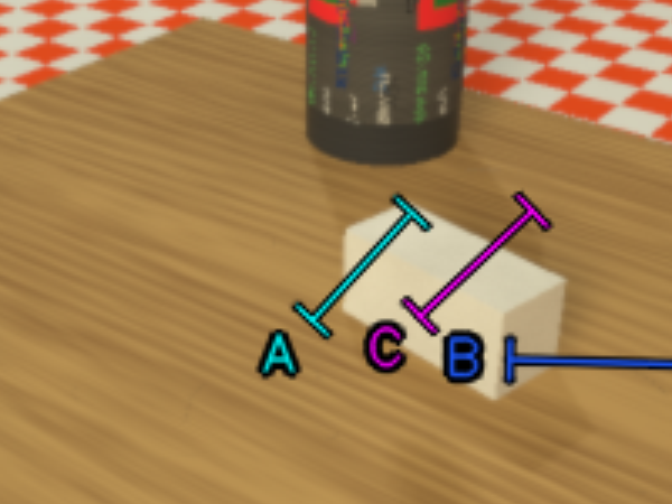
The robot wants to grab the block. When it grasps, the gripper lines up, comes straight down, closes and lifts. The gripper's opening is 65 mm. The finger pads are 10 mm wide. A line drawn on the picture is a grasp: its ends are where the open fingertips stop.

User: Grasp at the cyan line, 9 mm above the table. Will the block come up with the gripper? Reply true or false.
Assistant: false
